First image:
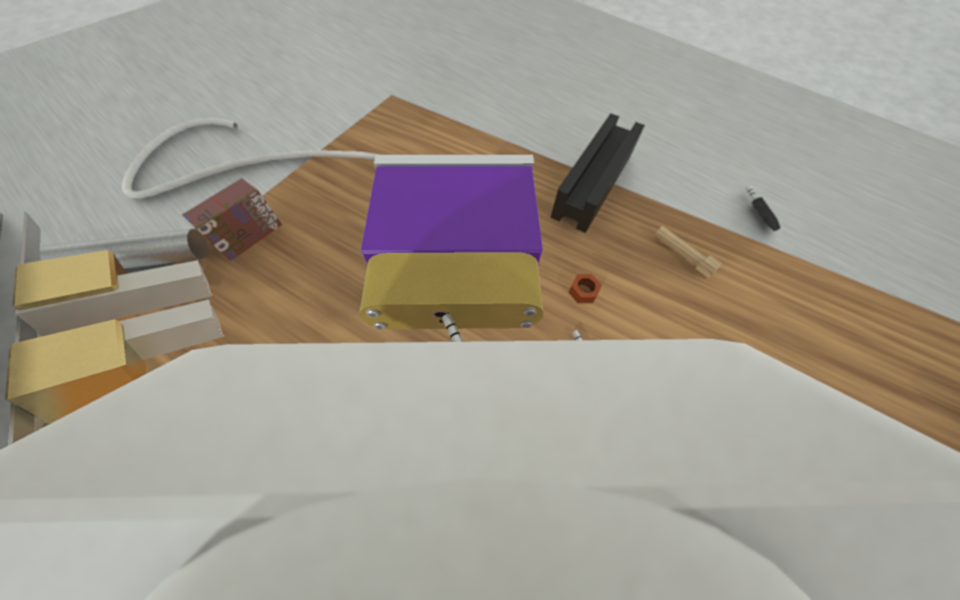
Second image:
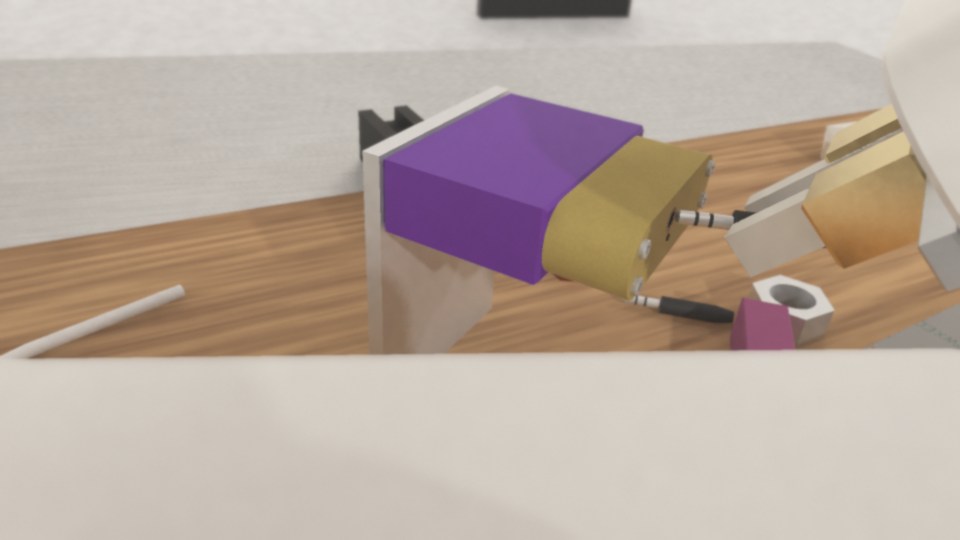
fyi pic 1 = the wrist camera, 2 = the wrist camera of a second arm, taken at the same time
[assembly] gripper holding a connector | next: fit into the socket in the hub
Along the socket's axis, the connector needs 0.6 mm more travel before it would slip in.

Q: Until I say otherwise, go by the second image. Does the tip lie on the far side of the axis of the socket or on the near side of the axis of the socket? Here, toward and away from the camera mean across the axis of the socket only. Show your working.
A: The second image: tip at (676, 216), socket at (671, 219)
The first image: tip at (446, 315), socket at (440, 314)
Let g be the gap along the axis, d the offset away from the second image's camera, and s the offset downward in the second image
s ≈ -1.2 mm
In the second image it looks 0.9 mm out along the axis: 0.98 g + 0.19 d = 0.9
In the first image it looks 2.0 mm across the axis (right is positive): 0.94 d - 0.35 s = 2.0
Solving: g = 0.6 mm, d = 1.7 mm
So: Far side
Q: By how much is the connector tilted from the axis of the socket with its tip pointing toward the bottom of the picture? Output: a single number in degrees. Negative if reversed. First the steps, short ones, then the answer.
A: Tip at (676, 216)
10 mm back along its center line: (717, 221)
If it were straight, that would be at (716, 227)
The difference has a component of 6.5 px toward the top of the picture
At about 4.14 px/mm, that's 6.5 / 4.14 = 1.6 mm
Its tail end leans asin(1.6 / 10) = 9° that way, so its tip points toward the bottom of the picture
So: 9
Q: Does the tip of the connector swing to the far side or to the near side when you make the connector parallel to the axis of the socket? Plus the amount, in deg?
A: Far side, 22°
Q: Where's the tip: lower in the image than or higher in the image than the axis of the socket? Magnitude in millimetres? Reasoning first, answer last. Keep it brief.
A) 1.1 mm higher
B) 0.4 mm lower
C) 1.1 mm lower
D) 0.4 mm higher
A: Tip at (676, 216), socket at (671, 219)
Gap along the axis ≈ 0.6 mm
Pushed straight in, it lands at (673, 215)
Its miss has a component of 4.7 px toward the top of the picture
Scale that way ≈ 4.09 px/mm
Offset = 4.7 / 4.09 = 1.1 mm
So: A
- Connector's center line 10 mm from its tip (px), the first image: (457, 340)
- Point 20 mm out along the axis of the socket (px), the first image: (438, 370)
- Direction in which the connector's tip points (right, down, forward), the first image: [-0.41, -0.81, 0.42]
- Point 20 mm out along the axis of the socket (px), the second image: (753, 243)
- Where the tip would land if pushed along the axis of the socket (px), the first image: (446, 314)
